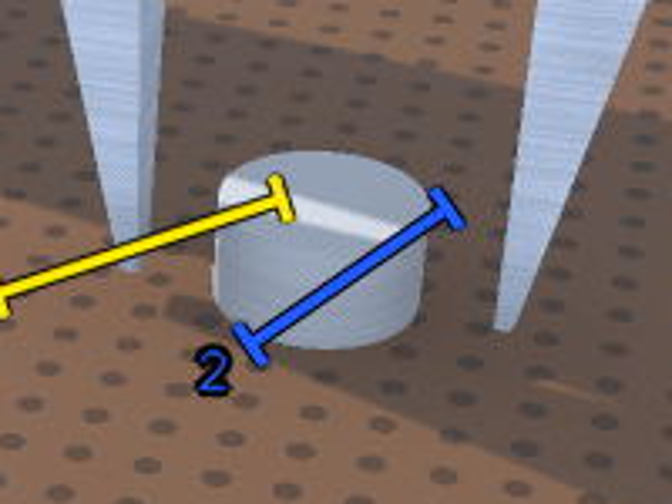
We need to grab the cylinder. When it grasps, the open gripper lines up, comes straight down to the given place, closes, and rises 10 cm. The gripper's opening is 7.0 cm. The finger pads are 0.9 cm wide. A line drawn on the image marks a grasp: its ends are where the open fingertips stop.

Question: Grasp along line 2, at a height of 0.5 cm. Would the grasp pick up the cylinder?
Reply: Yes.
